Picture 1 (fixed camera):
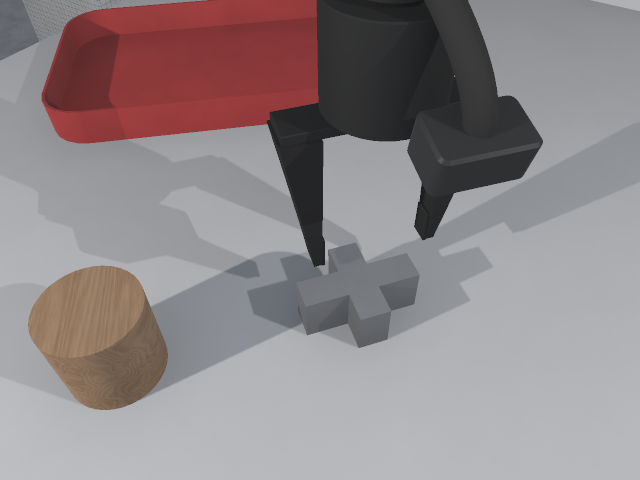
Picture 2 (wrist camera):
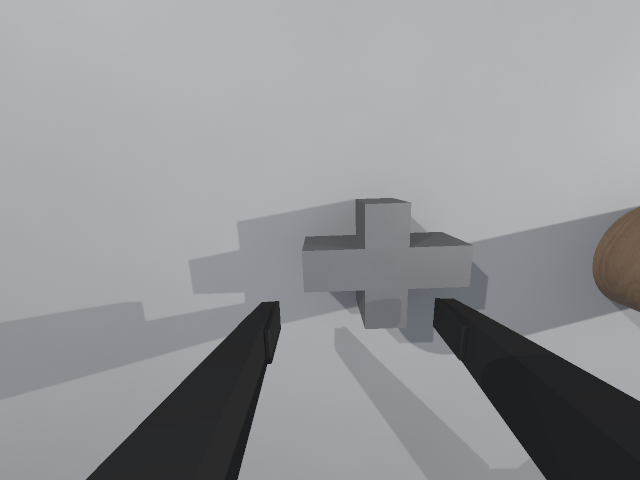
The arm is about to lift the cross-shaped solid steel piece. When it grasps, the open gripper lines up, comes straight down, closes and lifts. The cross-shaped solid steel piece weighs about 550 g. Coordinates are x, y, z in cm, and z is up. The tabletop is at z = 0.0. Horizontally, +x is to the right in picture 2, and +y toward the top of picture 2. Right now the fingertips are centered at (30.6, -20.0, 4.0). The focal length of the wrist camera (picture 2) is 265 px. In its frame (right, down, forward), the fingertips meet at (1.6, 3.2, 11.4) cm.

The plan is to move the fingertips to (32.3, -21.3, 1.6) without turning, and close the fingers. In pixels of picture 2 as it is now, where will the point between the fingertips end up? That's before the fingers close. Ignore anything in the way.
(380, 312)

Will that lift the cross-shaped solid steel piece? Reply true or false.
true

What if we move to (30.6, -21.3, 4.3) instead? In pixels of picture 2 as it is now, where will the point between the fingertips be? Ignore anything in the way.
(354, 343)

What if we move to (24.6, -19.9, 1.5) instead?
(233, 286)

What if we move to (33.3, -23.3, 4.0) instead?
(411, 378)
